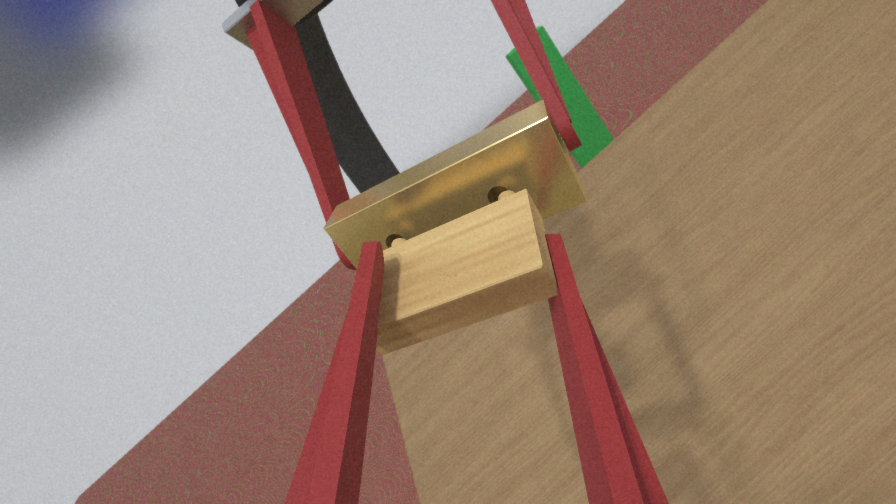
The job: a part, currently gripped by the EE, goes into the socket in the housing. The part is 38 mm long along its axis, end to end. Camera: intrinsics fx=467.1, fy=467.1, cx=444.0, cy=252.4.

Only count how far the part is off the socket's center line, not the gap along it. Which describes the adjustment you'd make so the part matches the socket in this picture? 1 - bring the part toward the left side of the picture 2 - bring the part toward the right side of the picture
1

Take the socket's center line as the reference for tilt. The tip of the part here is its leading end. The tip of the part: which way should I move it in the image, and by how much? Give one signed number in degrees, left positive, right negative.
-7.0°

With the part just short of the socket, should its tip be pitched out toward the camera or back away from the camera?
Back away from the camera

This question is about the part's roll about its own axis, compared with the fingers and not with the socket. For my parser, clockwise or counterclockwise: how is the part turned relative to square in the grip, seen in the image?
counterclockwise

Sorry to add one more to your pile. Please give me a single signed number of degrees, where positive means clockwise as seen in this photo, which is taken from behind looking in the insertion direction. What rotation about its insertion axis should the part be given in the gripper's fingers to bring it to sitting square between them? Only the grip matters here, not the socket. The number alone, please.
26.3

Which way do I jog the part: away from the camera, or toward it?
away
